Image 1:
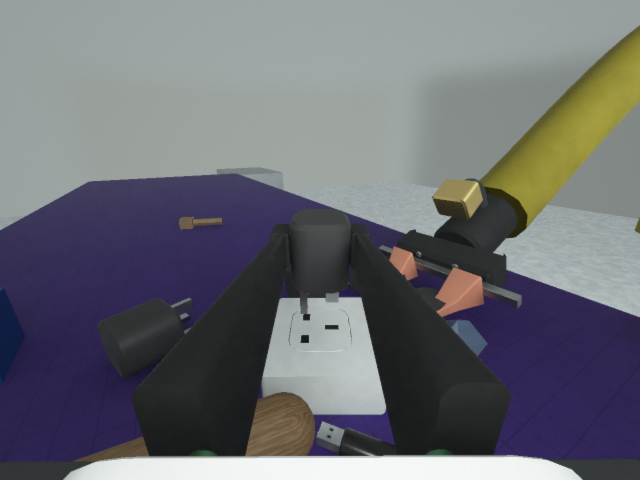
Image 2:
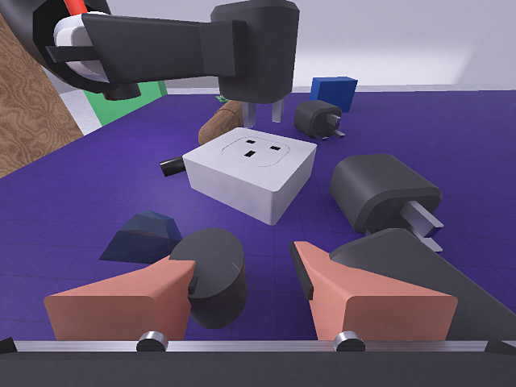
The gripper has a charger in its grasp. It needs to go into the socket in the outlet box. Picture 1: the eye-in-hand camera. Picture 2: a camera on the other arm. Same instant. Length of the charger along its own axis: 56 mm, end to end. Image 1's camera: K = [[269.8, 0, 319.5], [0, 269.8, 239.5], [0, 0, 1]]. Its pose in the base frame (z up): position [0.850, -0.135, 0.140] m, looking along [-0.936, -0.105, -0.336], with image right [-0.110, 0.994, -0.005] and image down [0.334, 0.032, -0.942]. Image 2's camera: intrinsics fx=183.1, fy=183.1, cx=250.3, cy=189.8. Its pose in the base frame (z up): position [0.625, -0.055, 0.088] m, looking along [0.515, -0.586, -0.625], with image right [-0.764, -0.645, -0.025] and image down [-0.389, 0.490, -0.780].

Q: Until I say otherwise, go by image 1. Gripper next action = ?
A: It's lined up and straight, so push it straight in.
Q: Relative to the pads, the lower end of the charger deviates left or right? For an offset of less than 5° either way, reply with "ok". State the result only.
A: ok
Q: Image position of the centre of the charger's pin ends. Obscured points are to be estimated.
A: [320, 301]
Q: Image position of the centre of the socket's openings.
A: [320, 327]
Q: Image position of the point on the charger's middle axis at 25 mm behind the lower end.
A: [320, 265]
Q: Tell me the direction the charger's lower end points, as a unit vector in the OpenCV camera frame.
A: [0.00, 0.94, 0.34]
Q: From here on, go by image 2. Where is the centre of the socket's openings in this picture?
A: [255, 149]
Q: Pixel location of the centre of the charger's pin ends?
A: [256, 122]
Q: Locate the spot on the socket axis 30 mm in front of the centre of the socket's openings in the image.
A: [255, 106]
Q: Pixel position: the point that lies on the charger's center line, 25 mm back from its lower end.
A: [255, 79]
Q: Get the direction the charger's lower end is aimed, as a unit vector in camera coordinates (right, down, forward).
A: [0.03, 0.78, 0.63]
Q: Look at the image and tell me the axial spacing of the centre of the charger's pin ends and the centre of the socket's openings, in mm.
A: 19
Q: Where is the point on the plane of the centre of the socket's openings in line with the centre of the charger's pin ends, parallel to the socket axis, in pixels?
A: [256, 149]
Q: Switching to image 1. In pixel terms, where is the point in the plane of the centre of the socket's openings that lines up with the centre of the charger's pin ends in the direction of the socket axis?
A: [320, 326]
